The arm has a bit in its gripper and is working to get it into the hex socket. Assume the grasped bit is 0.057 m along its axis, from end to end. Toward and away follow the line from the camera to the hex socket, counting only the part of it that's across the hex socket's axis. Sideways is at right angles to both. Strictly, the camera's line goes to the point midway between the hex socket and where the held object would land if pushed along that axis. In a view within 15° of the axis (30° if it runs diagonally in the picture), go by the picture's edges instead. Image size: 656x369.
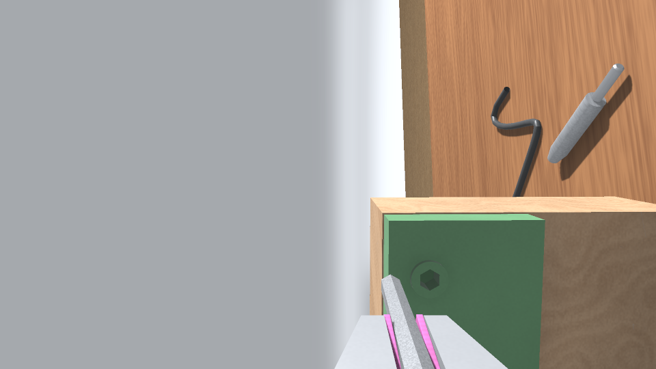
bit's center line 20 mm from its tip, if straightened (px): x=402, y=311
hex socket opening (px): x=429, y=280
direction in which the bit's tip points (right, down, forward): [0.04, -0.09, 0.99]
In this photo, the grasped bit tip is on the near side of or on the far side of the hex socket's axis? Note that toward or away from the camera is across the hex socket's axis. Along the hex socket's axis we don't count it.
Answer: near side
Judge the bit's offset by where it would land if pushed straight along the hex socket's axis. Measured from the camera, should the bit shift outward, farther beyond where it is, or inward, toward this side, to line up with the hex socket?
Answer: Outward
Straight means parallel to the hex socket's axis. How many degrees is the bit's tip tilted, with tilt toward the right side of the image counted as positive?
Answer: 2.0°
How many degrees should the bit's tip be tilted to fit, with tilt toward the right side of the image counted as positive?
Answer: -2.0°
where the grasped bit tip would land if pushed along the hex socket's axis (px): x=387, y=277
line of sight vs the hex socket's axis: 21.6°
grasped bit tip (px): x=390, y=284
